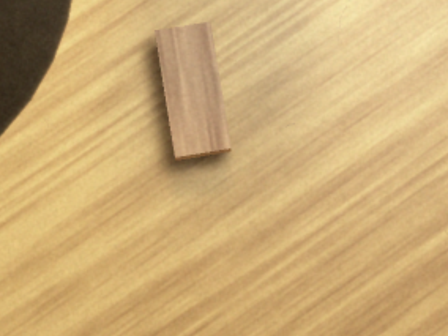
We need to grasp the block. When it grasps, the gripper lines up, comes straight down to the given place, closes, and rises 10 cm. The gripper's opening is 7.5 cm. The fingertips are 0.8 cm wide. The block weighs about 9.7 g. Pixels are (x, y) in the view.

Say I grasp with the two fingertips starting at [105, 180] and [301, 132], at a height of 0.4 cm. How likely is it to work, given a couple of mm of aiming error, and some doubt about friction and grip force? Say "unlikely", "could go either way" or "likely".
could go either way
